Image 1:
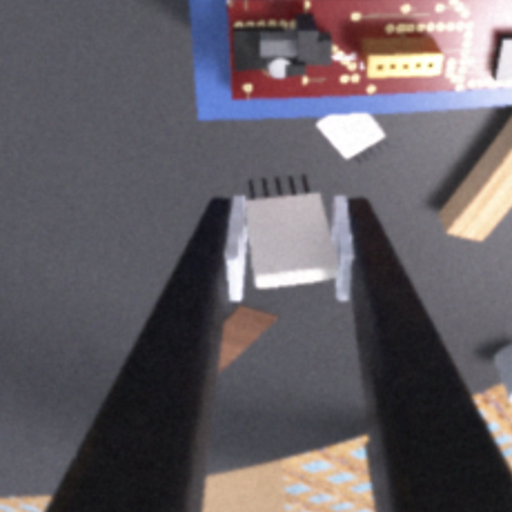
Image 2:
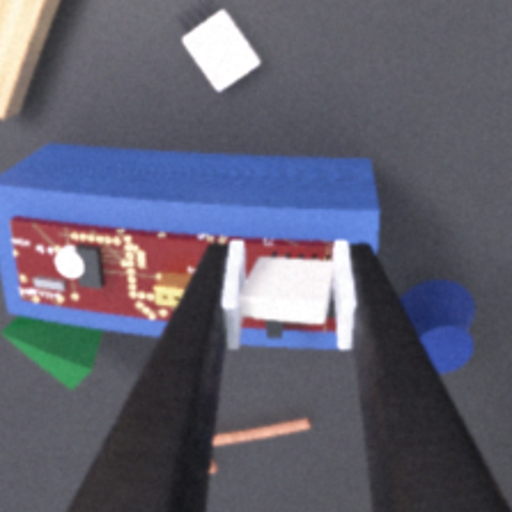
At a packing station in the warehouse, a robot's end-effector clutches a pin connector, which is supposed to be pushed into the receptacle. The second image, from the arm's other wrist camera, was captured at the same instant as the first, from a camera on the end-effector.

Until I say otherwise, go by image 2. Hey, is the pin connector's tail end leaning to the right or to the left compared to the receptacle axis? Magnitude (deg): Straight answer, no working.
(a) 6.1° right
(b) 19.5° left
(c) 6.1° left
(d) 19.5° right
c

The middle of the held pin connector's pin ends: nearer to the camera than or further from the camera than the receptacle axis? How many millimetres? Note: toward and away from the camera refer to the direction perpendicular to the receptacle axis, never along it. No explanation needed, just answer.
24.3 mm nearer

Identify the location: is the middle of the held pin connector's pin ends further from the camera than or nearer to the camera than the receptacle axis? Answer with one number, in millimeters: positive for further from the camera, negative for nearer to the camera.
-24.3

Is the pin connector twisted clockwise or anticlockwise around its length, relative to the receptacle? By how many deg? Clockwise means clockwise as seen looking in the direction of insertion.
0.4° anticlockwise

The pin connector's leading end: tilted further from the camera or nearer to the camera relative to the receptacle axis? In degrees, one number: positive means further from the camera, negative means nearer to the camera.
2.9

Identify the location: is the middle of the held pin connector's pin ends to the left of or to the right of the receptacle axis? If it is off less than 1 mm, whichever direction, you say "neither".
Right

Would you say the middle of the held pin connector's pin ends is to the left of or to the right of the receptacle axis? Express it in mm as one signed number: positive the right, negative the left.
19.8
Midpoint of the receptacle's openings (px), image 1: [405, 66]
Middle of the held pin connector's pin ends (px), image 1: [277, 178]
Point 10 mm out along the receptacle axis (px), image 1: [419, 94]
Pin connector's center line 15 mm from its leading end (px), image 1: [289, 238]
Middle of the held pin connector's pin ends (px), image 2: [301, 255]
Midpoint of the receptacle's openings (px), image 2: [187, 299]
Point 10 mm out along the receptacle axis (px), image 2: [176, 323]
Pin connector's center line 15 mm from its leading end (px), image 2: [289, 288]
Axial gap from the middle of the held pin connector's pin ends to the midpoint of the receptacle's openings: 9.9 mm
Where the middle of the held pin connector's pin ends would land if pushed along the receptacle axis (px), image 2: [304, 233]
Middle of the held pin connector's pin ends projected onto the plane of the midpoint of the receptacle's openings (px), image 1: [274, 146]
